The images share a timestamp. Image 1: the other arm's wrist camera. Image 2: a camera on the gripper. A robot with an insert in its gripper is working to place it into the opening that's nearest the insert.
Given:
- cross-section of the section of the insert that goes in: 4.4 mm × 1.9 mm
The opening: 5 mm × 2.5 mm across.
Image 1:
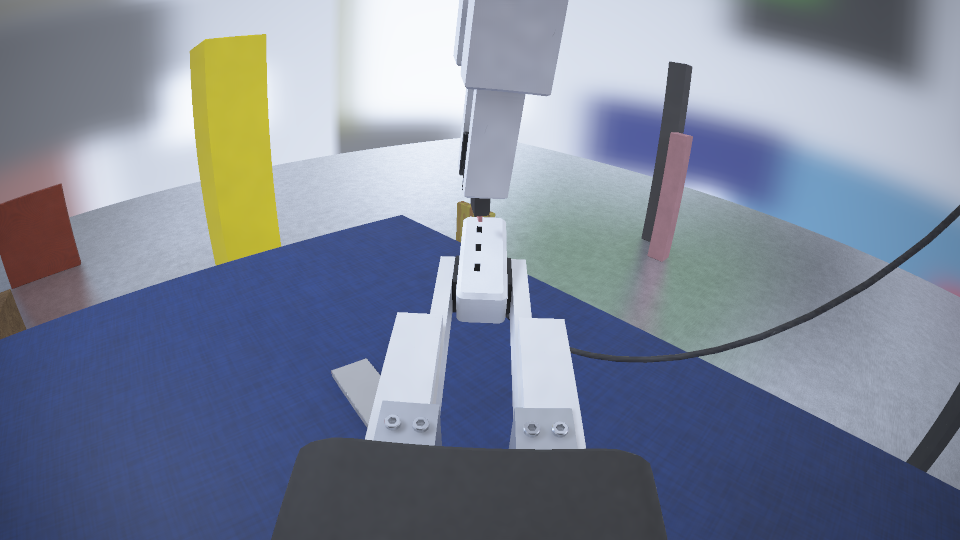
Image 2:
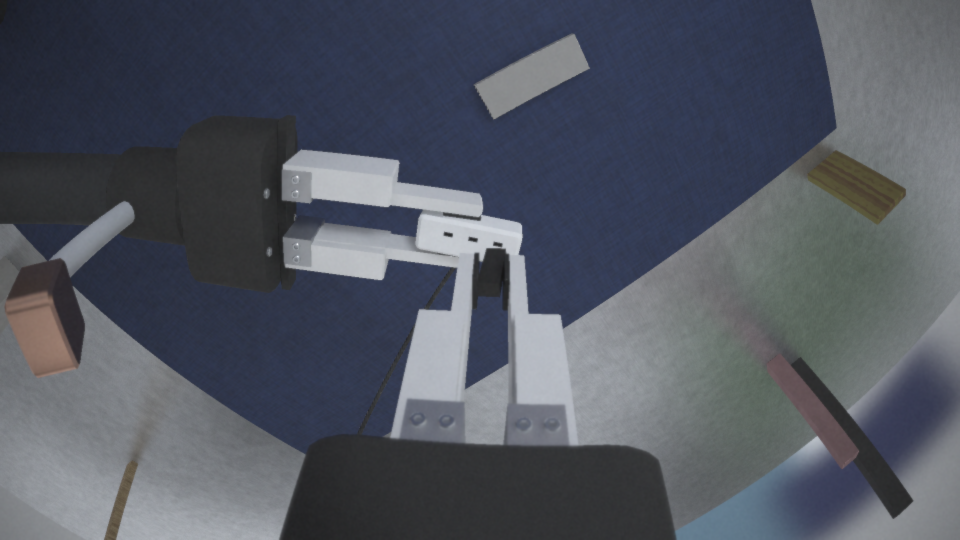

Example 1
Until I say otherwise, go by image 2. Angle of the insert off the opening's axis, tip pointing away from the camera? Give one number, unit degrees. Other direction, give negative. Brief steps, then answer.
If it were straight, the insert would be seen about 27° from end-on
It's seen about 27° from end-on
Its rear end leans 27 - 27 = 0°
=> 0
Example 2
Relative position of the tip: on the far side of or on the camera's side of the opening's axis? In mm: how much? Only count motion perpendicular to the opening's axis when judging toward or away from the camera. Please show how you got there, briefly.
Image 2: tip at (497, 249), opening at (497, 244)
Image 1: tip at (479, 219), opening at (479, 229)
Let g be the gap along the axis, d the offset away from image 2's camera, and s the offset to the right in image 2
s ≈ 0.1 mm
In image 2 it looks 2.5 mm out along the axis: 0.44 g + 0.9 d = 2.5
In image 1 it looks 4.7 mm out along the axis: 0.8 g + 0.05 d + 0.6 s = 4.7
Solving: g = 5.8 mm, d = -0.1 mm
=> 0.1 mm to the camera's side
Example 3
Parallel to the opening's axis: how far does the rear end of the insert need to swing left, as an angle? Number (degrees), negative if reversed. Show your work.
Tip at (497, 249)
30 mm back along its center line: (491, 278)
If it were straight, that would be at (494, 278)
The difference has a component of 3.3 px left
At about 2.2 px/mm, that's 3.3 / 2.2 = 1.5 mm
Its rear end leans asin(1.5 / 30) = 3° that way, so its tip points right
=> -3
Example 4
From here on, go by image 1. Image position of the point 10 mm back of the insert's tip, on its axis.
(480, 201)
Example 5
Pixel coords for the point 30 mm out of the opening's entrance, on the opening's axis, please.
(481, 174)
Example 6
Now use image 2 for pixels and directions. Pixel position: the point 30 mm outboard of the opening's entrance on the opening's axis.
(494, 272)
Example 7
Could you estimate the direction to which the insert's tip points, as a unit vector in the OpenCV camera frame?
[0.13, -0.48, 0.87]
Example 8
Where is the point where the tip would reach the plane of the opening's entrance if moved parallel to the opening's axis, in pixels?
(498, 244)
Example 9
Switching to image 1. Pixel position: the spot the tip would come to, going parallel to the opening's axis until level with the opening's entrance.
(479, 229)
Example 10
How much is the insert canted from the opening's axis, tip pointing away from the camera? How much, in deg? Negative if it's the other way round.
3
